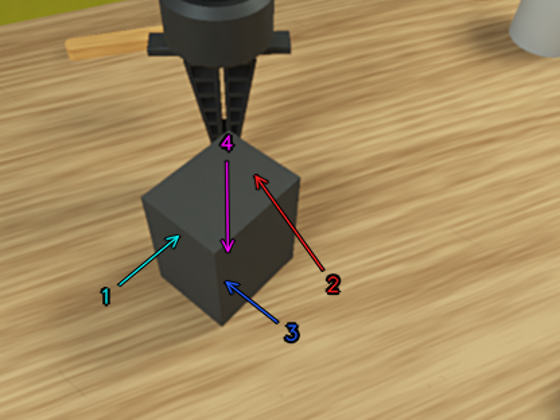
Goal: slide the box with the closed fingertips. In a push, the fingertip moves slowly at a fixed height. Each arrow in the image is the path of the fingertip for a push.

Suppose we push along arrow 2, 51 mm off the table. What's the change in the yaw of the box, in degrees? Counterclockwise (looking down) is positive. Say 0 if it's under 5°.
50
